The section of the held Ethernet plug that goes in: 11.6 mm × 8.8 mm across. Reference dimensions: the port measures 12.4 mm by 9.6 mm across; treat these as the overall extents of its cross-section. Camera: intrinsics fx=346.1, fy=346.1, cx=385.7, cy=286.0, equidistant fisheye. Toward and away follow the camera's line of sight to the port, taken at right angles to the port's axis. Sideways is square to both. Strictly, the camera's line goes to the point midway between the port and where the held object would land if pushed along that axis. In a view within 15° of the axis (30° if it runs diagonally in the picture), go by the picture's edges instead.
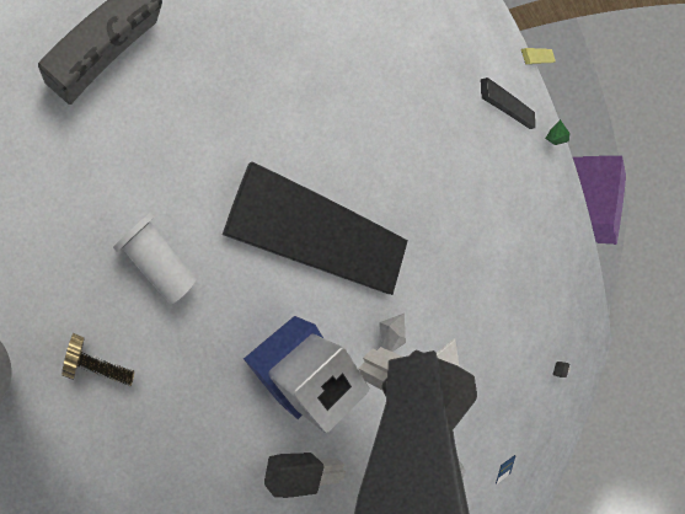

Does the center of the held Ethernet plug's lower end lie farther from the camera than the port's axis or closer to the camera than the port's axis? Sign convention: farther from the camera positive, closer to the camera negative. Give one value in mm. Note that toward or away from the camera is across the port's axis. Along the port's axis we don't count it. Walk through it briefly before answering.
Tip at (372, 363), port at (335, 392)
Gap along the axis ≈ 1.3 mm
Pushed straight in, it lands at (369, 362)
Its miss has a component of 17.0 px farther from the camera
Scale that way ≈ 2.13 px/mm
Offset = 17.0 / 2.13 = 8.0 mm
Answer: 8.0
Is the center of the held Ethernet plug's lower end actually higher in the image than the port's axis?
yes
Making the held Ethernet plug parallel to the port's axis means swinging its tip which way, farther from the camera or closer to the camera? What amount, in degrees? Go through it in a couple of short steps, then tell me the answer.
If it were straight, the held Ethernet plug would be seen about 44° from end-on
It's seen about 49° from end-on
Its rear end leans 49 - 44 = 5° farther from the camera, so its tip points closer to the camera
Answer: farther, 5°
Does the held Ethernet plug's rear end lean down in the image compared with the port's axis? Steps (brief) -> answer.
Tip at (372, 363)
30 mm back along its center line: (439, 395)
If it were straight, that would be at (437, 390)
The difference has a component of 3.1 px down in the image
At about 3.33 px/mm, that's 3.1 / 3.33 = 0.9 mm
Its rear end leans asin(0.9 / 30) = 2° that way, so its tip points up in the image
Answer: yes
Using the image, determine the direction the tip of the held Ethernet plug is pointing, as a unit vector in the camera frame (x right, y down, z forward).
[-0.70, -0.19, 0.69]
